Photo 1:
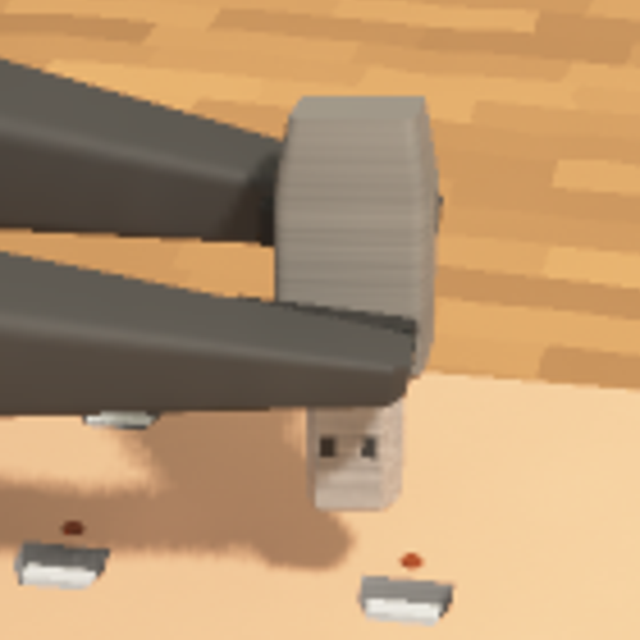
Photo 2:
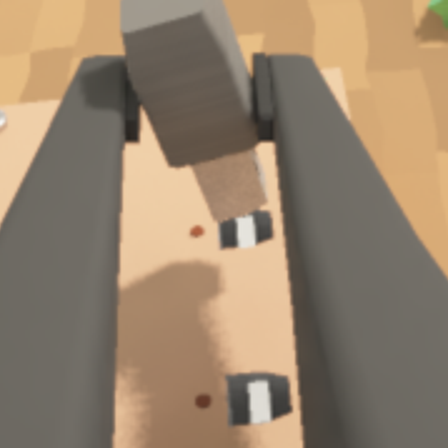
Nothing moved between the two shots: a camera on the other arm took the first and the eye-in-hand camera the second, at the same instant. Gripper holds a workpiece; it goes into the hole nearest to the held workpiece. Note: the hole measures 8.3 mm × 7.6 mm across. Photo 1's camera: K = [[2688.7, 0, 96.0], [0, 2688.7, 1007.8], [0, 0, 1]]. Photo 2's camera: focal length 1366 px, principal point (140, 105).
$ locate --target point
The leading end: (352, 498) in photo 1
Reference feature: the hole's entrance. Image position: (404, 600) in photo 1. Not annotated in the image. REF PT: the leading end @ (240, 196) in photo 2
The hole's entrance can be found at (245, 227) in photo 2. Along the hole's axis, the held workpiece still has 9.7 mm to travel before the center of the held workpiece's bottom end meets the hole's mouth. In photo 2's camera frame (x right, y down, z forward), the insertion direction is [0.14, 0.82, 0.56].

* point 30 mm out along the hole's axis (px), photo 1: (431, 283)
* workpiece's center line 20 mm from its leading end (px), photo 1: (355, 266)
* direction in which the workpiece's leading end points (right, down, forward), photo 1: [0.03, 0.88, 0.48]
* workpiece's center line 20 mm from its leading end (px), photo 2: (194, 80)
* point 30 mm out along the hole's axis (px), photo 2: (221, 43)
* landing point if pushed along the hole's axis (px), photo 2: (247, 252)
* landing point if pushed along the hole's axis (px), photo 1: (346, 595)
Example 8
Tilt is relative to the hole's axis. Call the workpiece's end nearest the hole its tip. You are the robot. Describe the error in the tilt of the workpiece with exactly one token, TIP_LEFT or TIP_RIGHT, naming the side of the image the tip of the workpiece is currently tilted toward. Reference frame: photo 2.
TIP_RIGHT
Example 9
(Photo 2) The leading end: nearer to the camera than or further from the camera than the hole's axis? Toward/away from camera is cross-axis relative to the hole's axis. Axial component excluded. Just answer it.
nearer
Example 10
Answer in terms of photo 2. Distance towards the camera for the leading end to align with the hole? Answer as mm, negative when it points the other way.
-5.2
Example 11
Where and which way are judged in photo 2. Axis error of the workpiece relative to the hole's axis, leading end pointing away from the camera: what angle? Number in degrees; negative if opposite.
3.8
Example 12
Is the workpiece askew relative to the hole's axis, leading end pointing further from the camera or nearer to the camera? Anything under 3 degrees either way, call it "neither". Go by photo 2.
further
